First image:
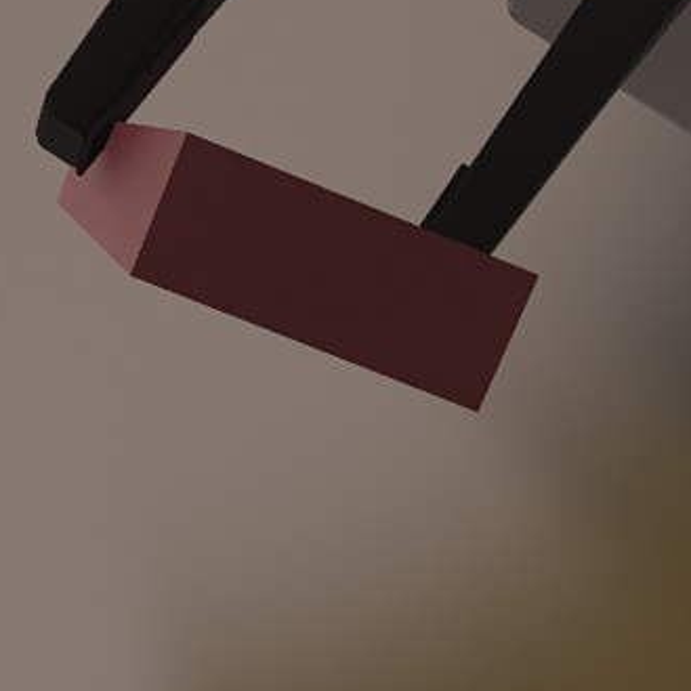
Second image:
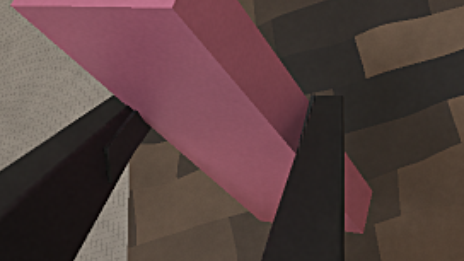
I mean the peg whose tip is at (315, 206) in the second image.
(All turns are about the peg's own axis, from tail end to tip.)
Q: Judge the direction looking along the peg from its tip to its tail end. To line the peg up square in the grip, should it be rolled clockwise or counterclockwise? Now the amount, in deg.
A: Clockwise, 11°

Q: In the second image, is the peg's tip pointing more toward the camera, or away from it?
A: Away

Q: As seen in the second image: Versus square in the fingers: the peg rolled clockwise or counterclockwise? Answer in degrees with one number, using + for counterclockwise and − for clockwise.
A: -11

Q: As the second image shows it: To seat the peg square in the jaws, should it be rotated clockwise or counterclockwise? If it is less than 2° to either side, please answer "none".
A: Counterclockwise

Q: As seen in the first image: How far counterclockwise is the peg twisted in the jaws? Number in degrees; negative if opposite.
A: +11
